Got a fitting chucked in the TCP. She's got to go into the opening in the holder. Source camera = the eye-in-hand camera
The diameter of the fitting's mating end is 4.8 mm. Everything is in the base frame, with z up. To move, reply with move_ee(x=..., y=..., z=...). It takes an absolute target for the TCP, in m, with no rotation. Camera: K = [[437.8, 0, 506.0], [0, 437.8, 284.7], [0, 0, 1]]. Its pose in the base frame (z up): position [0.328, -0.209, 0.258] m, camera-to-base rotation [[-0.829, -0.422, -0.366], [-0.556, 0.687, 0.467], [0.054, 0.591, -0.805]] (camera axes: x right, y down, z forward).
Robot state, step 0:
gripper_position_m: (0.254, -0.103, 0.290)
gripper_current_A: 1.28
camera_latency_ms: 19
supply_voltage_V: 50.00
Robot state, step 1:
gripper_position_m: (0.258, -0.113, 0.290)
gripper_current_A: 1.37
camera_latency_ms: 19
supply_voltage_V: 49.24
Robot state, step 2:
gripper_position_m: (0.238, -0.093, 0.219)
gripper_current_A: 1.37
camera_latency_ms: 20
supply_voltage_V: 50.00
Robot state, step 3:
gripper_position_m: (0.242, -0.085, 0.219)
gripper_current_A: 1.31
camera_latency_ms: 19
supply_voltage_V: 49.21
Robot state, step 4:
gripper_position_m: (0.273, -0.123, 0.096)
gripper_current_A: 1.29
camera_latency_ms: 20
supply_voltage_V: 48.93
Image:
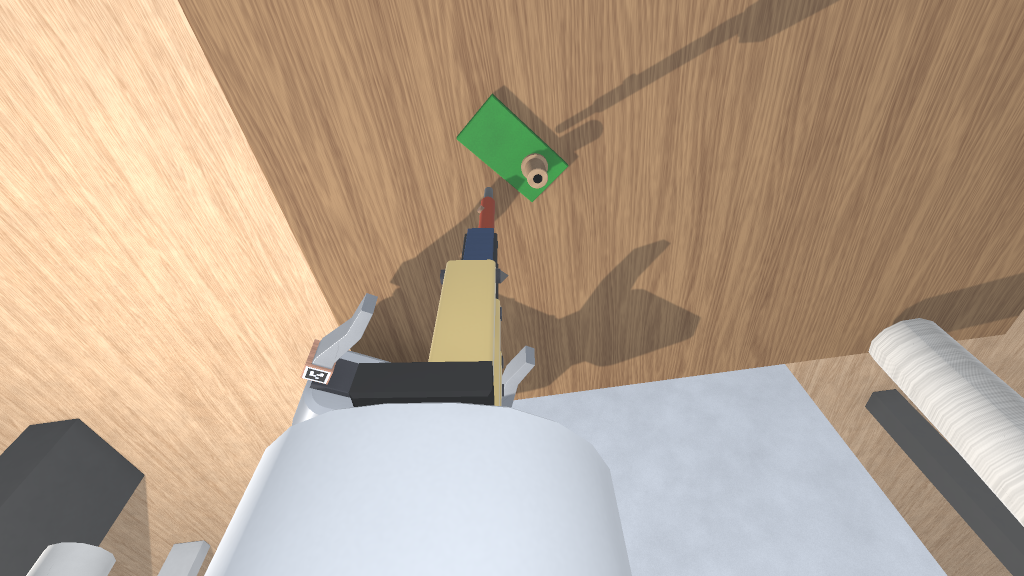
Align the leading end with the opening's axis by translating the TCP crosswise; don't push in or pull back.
move_ee(x=0.252, y=-0.142, z=0.096)
